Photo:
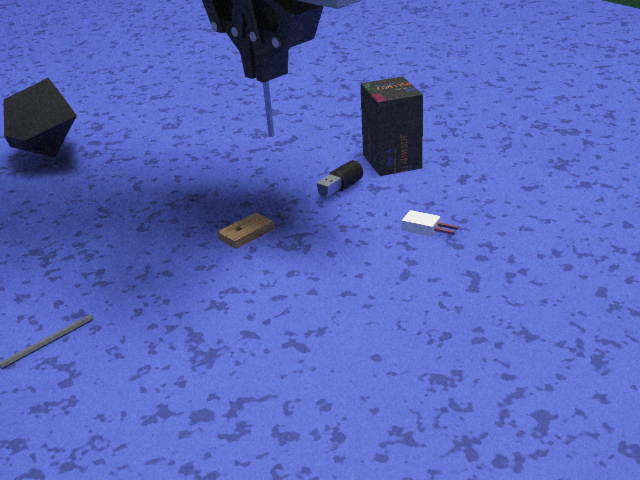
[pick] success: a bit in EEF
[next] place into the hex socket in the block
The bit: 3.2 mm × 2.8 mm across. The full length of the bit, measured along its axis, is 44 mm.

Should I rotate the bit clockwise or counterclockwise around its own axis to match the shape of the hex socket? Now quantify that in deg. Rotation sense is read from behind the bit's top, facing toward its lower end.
Hard to tell from this view: probably between 40 degrees clockwise and 33 degrees counterclockwise. A closer look or another angle would help.
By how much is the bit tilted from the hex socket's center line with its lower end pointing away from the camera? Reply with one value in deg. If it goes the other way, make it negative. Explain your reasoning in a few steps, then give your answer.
If it were straight, the bit would be seen about 66° from end-on
It's seen about 64° from end-on
Its top leans 66 - 64 = 2° toward the camera, so its lower end points away from the camera
=> 2
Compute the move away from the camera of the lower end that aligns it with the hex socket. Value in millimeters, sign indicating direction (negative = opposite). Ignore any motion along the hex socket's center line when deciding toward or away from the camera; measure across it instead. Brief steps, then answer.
Lower end at (271, 136), hex socket at (238, 229)
Gap along the axis ≈ 43.0 mm
Pushed straight in, it lands at (279, 210)
Its miss has a component of 14.1 px away from the camera
Scale that way ≈ 0.94 px/mm
Offset = 14.1 / 0.94 = 15.0 mm
=> -15.0
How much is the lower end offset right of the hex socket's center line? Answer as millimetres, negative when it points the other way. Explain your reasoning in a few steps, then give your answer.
Lower end at (271, 136), hex socket at (238, 229)
Gap along the axis ≈ 43.0 mm
Pushed straight in, it lands at (279, 210)
Its miss has a component of 42.5 px right
Scale that way ≈ 1.91 px/mm
Offset = 42.5 / 1.91 = 22.3 mm
=> 22.3
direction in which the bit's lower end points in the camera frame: [0.06, 0.82, 0.56]
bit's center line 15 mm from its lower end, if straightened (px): (268, 108)
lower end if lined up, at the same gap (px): (228, 153)
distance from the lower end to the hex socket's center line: 26.8 mm
